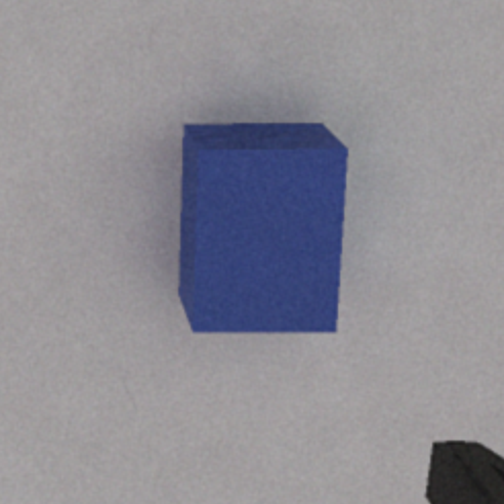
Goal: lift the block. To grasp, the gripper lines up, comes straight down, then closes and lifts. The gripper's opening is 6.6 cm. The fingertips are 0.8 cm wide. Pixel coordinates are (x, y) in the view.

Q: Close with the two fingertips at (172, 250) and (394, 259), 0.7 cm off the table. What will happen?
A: It's held firmly, and lifts cleanly.
